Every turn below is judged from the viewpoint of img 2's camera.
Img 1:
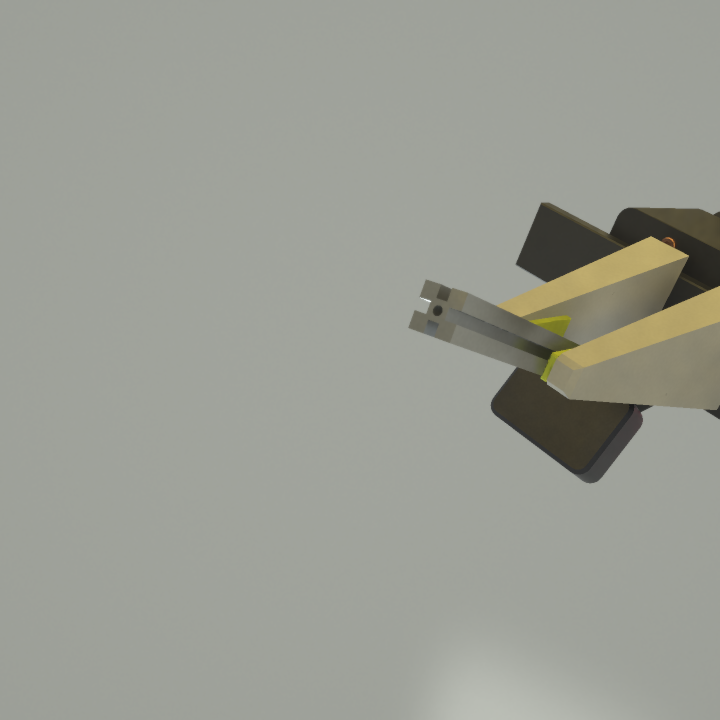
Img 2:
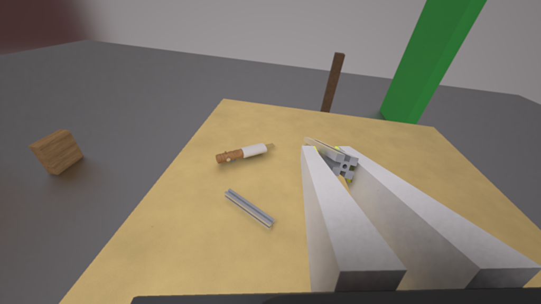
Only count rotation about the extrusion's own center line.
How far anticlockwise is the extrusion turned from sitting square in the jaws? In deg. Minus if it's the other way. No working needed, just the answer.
-13
